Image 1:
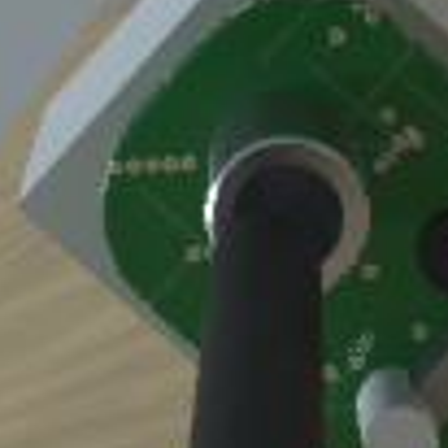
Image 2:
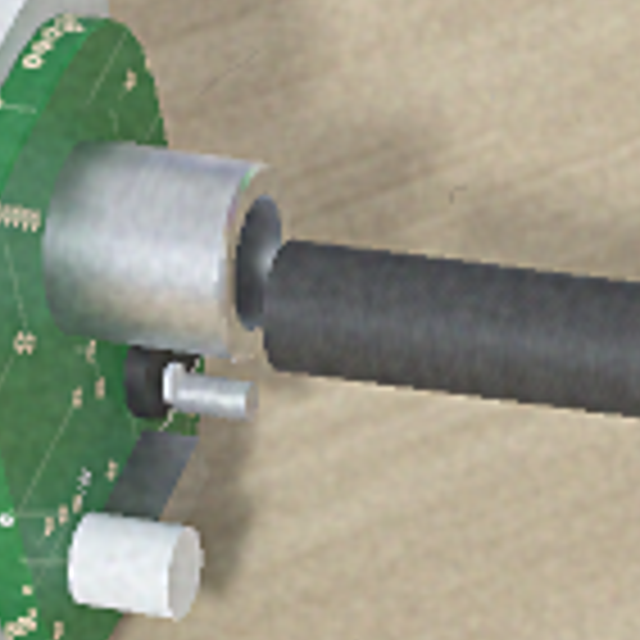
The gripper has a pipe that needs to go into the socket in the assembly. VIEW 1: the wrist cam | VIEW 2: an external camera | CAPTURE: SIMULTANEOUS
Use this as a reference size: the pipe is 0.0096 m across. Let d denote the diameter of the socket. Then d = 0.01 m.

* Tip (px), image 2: [286, 305]
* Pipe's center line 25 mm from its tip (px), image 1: [259, 399]
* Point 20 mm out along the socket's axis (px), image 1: [294, 317]
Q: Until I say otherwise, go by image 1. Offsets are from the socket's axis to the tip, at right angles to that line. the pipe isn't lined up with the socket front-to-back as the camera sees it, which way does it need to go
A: forward, toward the camera
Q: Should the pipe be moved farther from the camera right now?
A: No
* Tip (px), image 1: [265, 267]
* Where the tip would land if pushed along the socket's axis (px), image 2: [242, 299]
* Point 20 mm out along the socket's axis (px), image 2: [519, 300]
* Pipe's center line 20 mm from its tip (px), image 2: [548, 338]
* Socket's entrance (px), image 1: [288, 219]
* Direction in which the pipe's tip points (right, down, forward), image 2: [-0.96, -0.15, 0.22]
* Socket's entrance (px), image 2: [257, 262]
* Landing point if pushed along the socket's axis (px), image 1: [264, 251]
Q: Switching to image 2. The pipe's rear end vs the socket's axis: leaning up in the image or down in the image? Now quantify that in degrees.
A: Up, 1.1°
